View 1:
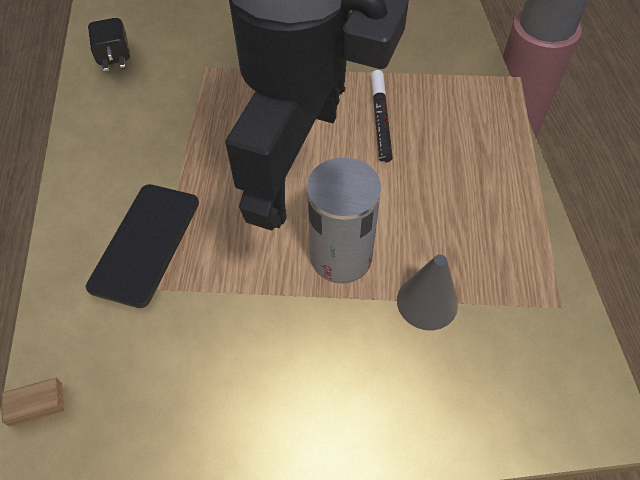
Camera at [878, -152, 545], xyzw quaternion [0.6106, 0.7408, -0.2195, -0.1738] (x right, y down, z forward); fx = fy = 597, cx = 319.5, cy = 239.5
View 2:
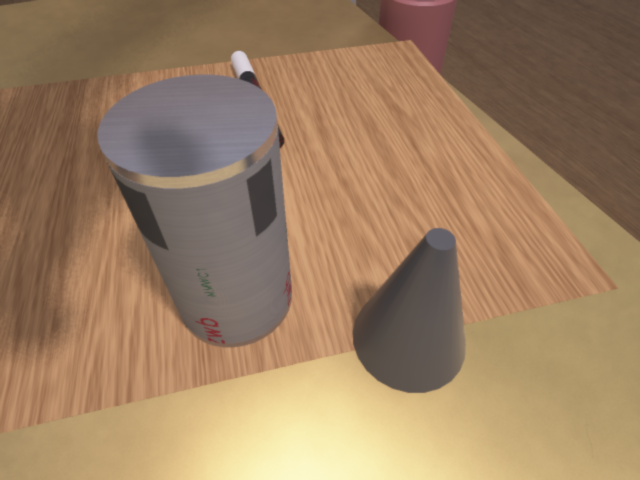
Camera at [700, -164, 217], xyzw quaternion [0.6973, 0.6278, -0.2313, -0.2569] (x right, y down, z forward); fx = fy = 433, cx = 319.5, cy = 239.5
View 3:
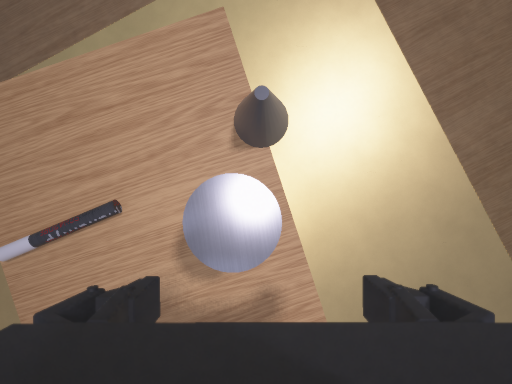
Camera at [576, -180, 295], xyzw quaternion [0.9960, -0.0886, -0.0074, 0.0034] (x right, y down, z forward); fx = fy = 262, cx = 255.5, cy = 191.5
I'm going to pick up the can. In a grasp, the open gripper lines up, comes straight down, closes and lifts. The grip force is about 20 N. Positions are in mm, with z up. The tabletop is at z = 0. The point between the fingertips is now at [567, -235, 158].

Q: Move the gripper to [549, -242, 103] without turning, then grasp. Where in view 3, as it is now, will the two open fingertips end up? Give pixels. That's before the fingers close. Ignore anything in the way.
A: [166, 279] and [310, 278]

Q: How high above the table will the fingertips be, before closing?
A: 103 mm

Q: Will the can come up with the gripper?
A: No
